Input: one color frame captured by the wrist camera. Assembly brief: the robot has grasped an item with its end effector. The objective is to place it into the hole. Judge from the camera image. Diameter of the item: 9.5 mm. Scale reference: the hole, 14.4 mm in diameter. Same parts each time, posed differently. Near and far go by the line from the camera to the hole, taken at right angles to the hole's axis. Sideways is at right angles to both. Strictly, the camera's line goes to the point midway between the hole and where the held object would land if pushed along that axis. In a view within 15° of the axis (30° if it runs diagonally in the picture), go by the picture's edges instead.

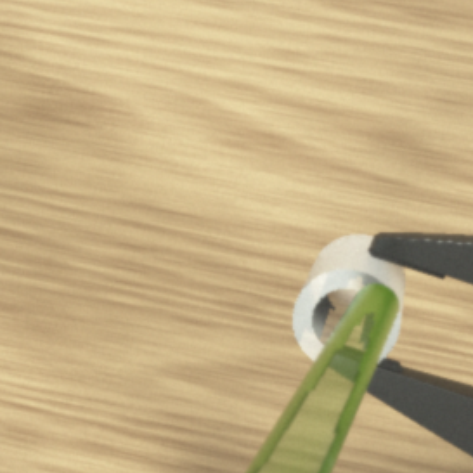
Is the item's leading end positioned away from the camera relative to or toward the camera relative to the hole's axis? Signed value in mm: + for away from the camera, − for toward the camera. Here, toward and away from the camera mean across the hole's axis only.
-5.8
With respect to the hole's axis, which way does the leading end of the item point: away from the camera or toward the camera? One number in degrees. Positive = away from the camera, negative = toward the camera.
2
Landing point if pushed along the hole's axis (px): [377, 301]
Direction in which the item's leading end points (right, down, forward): [0.26, -0.29, 0.92]

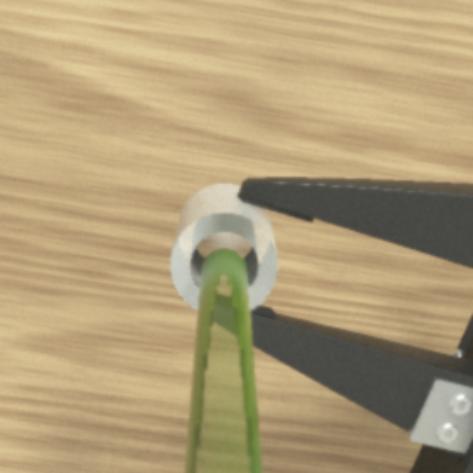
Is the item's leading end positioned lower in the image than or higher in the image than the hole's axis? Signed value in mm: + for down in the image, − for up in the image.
0.0
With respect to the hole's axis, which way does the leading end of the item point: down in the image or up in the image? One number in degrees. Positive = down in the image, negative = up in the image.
0
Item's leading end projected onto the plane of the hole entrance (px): [224, 266]
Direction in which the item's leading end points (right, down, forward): [0.02, -0.35, 0.94]

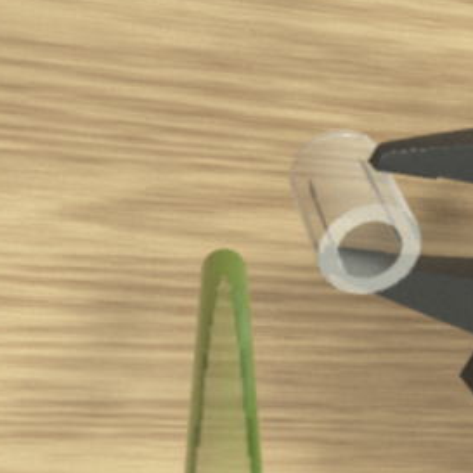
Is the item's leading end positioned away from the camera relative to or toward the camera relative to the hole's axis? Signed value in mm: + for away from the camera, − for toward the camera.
-12.3
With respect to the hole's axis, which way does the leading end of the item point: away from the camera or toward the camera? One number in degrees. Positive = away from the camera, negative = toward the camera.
21
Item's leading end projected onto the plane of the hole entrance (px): [219, 252]
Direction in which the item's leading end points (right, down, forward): [0.02, -0.35, 0.94]

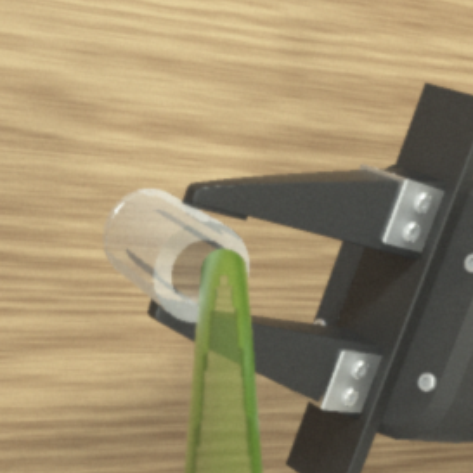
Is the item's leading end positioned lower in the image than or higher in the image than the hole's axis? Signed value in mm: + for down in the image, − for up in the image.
-3.5
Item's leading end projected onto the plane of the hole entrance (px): [202, 257]
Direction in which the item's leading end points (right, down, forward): [0.02, -0.35, 0.94]

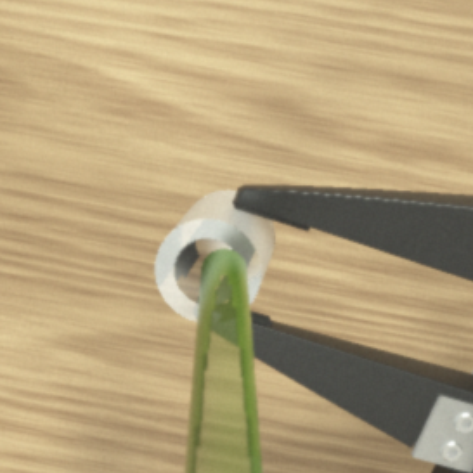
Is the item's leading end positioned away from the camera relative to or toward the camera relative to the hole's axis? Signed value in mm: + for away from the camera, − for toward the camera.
-2.9
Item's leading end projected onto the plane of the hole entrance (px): [226, 267]
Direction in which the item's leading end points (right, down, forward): [0.02, -0.35, 0.94]

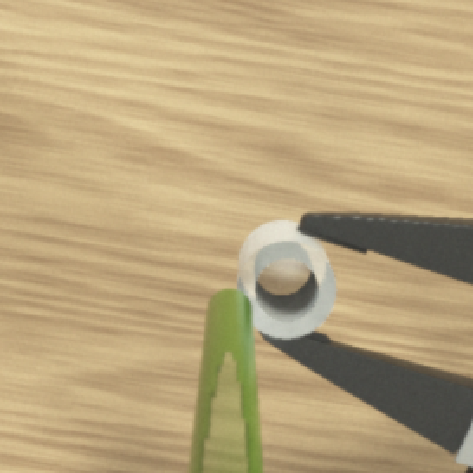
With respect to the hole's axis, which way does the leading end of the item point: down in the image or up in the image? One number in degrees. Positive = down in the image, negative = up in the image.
0
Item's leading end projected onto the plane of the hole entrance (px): [231, 289]
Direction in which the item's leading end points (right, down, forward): [0.03, -0.28, 0.96]

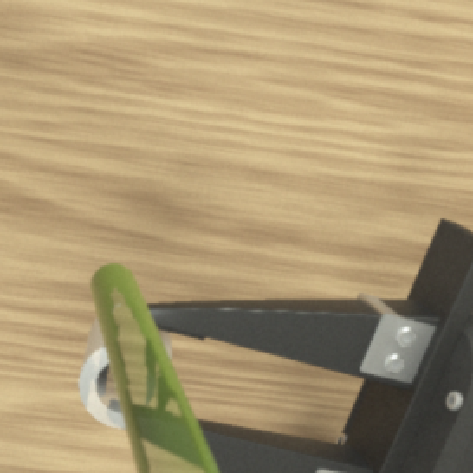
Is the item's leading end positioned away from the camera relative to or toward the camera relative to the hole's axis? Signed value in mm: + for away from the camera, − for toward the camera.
-32.4
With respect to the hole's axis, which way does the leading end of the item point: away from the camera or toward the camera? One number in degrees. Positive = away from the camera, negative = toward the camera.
2
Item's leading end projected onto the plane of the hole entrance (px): [119, 252]
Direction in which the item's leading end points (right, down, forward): [-0.16, -0.32, 0.93]

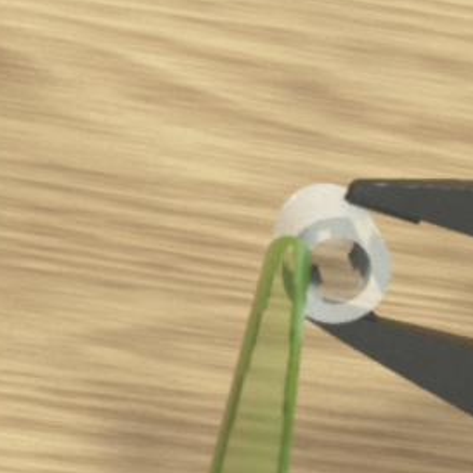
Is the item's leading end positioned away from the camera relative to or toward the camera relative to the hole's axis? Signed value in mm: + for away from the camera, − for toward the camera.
-5.9
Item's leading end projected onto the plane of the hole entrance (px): [287, 256]
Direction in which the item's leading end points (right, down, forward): [0.12, -0.37, 0.92]
